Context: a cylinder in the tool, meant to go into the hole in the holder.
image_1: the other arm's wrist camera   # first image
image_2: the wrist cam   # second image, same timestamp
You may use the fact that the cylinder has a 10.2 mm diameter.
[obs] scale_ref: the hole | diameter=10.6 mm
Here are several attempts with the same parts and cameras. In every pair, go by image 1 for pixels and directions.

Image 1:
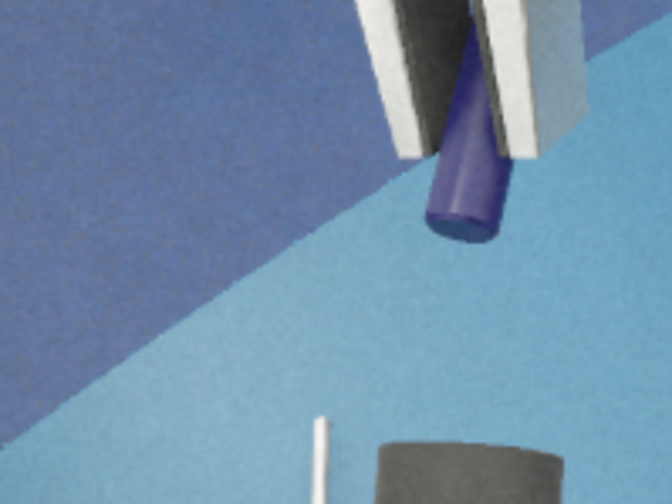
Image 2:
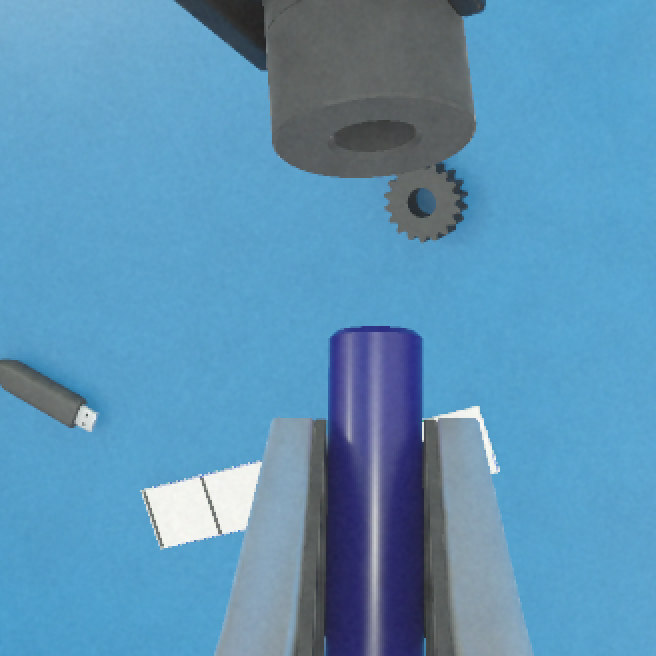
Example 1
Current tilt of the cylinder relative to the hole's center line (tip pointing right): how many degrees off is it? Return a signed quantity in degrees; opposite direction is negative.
-7.0
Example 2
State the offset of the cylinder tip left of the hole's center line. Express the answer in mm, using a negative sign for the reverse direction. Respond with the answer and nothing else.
4
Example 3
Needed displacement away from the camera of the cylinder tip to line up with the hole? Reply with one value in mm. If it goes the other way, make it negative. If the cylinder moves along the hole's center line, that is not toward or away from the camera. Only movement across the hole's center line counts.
11
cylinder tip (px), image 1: [460, 231]

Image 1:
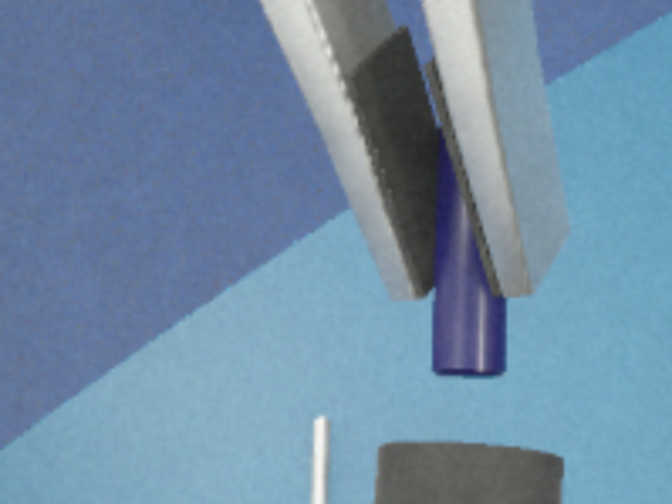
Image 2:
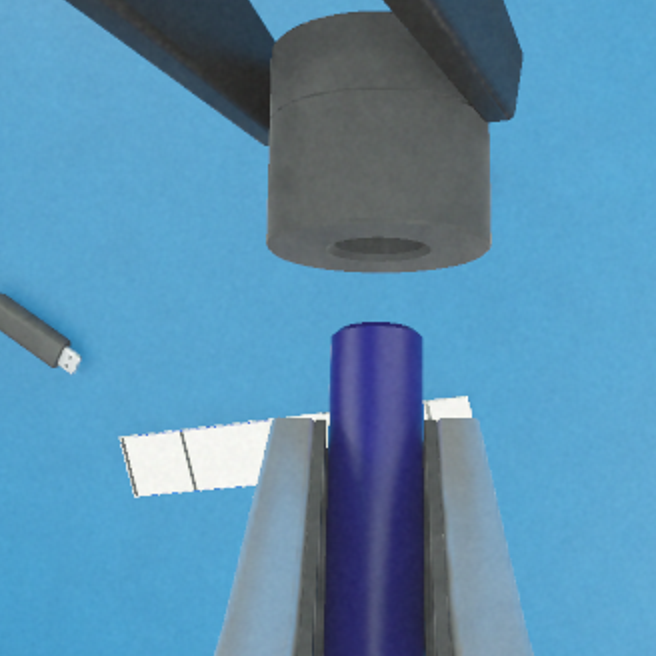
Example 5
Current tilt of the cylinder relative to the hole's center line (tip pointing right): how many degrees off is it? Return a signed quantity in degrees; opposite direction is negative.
2.9
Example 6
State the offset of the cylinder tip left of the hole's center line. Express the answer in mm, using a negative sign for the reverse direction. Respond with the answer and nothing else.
1
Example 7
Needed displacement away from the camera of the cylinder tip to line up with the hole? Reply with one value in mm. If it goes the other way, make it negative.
2
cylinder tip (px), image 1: [468, 376]

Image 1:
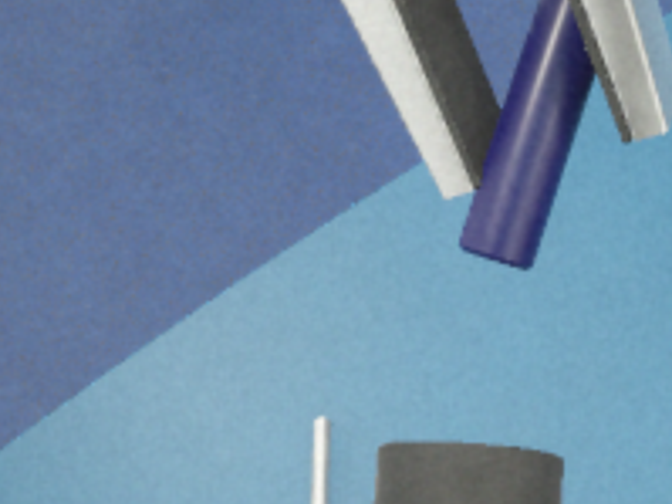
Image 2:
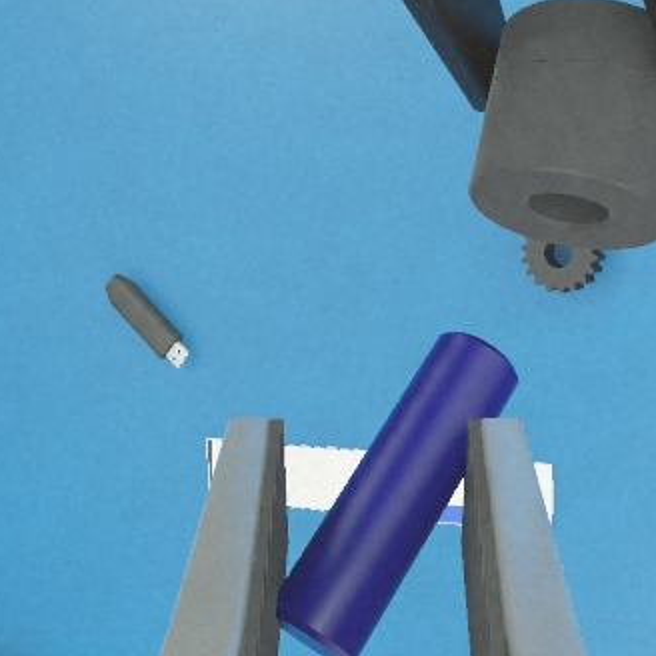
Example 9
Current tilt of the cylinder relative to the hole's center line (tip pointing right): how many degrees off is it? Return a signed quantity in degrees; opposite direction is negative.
-13.1
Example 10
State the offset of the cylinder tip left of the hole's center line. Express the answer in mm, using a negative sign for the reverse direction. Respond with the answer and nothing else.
-1
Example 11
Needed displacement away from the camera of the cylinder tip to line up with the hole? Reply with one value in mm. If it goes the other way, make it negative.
14
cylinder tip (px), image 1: [493, 260]

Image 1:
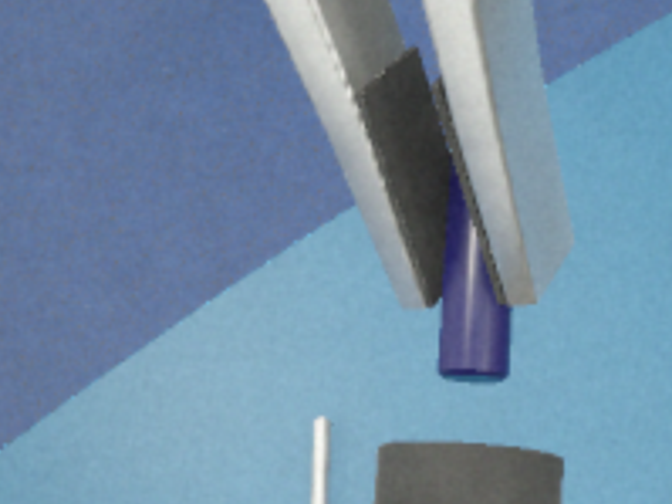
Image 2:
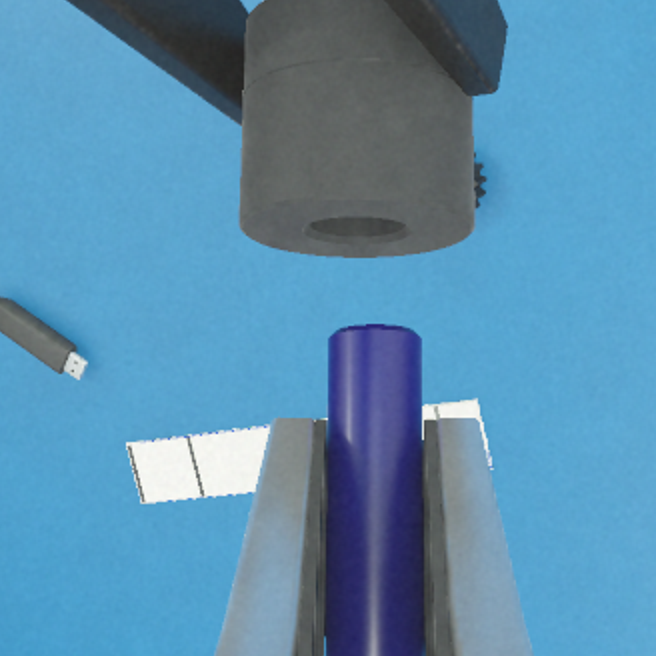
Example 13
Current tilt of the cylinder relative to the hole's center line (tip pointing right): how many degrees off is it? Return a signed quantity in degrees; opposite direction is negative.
1.1
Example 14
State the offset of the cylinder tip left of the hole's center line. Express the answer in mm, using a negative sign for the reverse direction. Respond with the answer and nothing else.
0
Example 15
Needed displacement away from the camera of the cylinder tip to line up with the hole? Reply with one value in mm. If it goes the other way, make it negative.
-3
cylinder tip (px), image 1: [473, 379]

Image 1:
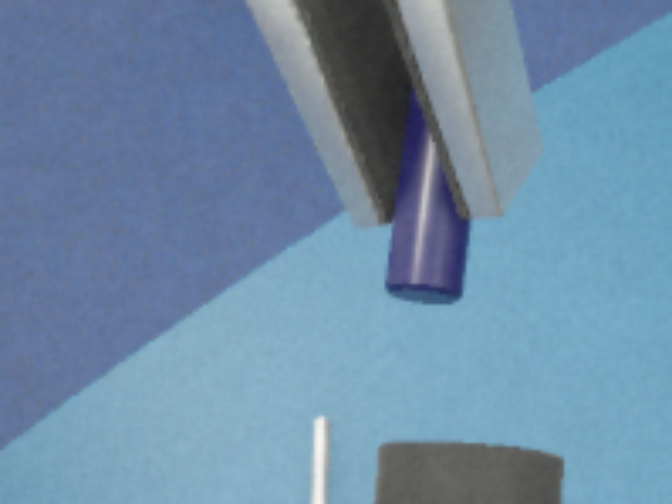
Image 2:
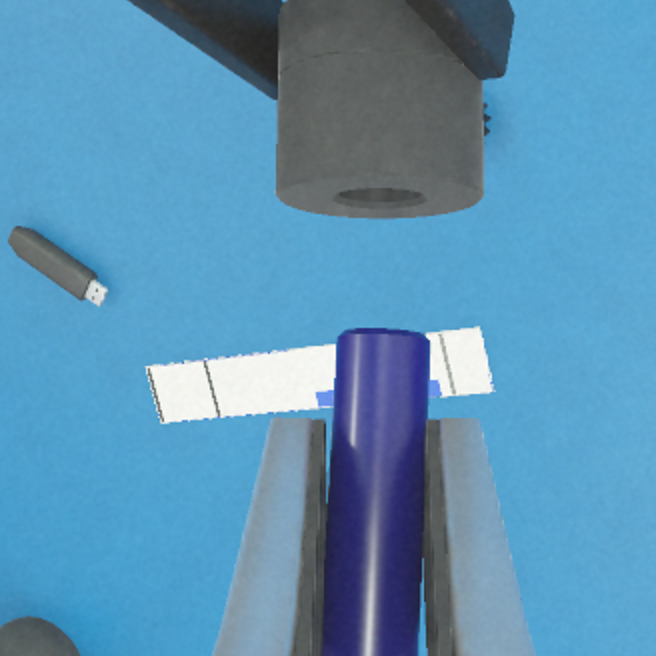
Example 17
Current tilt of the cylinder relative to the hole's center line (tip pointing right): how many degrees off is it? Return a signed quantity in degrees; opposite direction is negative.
-1.8
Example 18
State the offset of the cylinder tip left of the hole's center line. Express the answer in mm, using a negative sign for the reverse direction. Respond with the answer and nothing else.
8
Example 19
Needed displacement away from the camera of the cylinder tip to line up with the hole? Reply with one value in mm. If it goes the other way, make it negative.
13
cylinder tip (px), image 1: [423, 297]

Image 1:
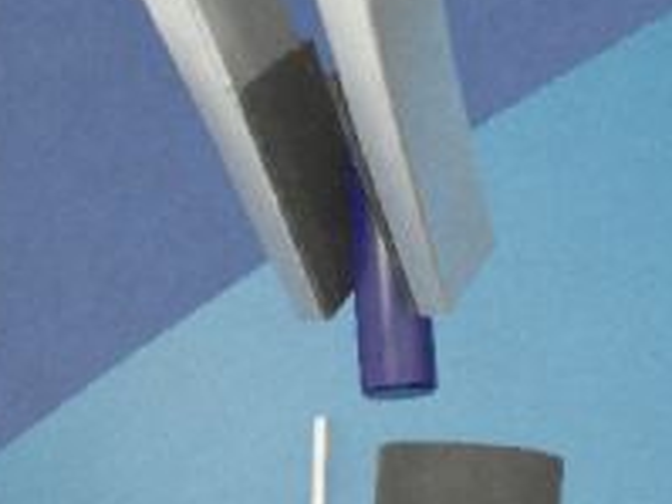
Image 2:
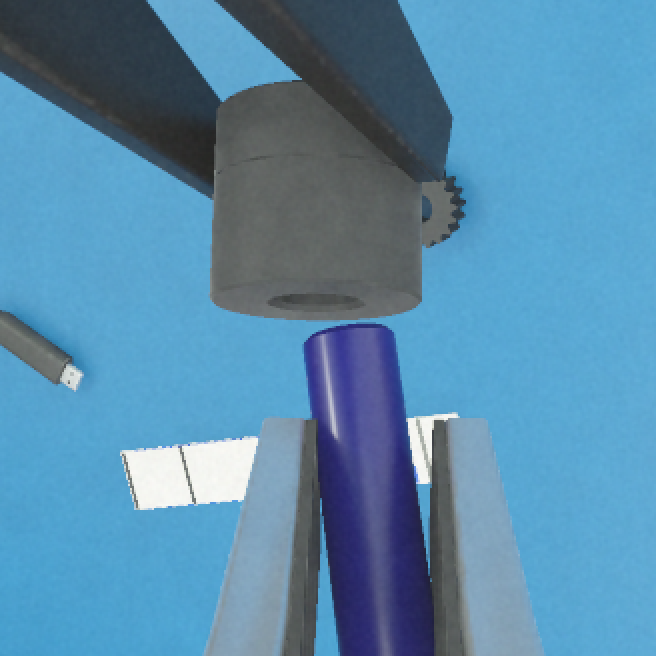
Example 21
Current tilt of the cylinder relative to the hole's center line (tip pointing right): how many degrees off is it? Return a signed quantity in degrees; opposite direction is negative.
9.0
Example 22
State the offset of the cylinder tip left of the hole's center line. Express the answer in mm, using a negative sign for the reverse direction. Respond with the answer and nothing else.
10
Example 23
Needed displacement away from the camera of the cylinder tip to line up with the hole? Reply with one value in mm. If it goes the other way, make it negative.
9
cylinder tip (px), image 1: [400, 395]
